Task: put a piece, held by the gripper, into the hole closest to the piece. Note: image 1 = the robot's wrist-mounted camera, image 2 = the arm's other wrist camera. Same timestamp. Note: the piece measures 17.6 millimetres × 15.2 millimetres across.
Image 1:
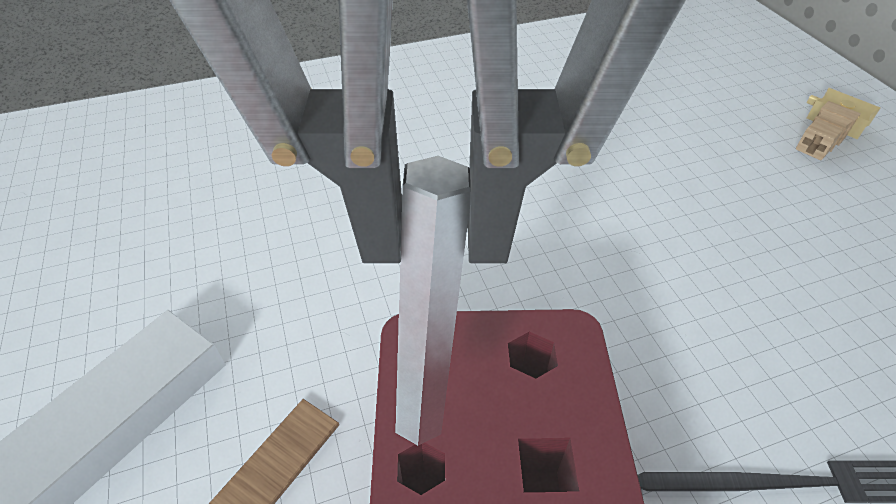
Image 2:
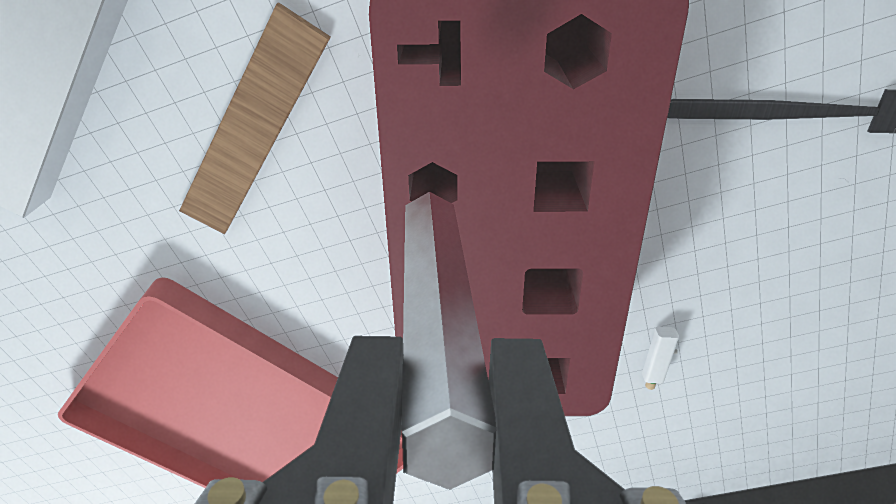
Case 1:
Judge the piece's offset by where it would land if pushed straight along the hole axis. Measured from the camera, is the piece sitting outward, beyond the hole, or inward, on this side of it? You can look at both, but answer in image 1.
Outward
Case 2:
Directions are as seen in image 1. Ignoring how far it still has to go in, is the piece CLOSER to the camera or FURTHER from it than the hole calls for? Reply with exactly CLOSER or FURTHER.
FURTHER
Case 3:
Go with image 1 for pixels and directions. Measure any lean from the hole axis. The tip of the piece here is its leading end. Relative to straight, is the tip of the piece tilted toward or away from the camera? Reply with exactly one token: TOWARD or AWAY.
TOWARD
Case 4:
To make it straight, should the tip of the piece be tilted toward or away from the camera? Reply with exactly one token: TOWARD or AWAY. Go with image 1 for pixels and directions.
AWAY
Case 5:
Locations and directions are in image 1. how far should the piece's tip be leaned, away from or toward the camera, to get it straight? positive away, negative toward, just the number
+7°
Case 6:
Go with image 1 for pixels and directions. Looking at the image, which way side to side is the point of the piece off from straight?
Left
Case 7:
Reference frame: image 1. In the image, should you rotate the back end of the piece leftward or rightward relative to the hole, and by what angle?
Leftward, 5°
